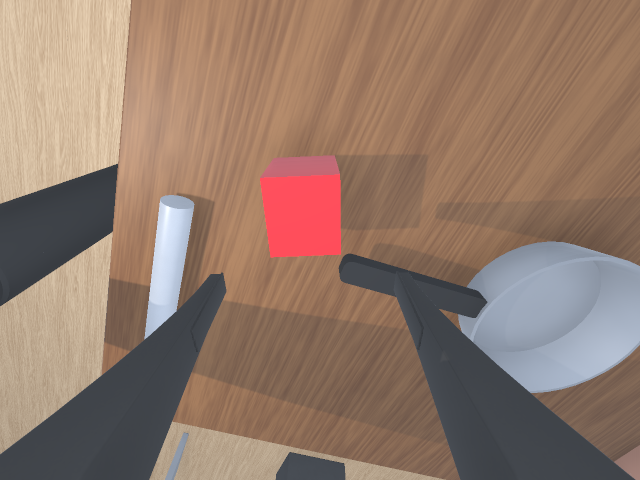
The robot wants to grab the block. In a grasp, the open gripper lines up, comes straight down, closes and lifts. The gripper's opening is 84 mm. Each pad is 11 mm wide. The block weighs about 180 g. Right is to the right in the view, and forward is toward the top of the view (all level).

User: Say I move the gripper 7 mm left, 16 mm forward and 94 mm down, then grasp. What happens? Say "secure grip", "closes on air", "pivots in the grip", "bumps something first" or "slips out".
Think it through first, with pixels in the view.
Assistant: Open fingertips: (247, 193) and (358, 192)
Their height above the table: 38 mm
Way in: clear.
The fingers overlap it by 29 mm from their tips.
Width at the pads: 51 mm
Once gripped, the pads press on it head-on.
Weight: about 180 g
Center of mass: (304, 202), 9 mm horizontally from the middle of where it's gripped
The pads can hold that.
Answer: secure grip

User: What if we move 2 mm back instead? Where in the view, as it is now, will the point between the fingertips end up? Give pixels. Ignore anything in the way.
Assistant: (310, 284)

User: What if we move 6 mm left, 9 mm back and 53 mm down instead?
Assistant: (302, 246)
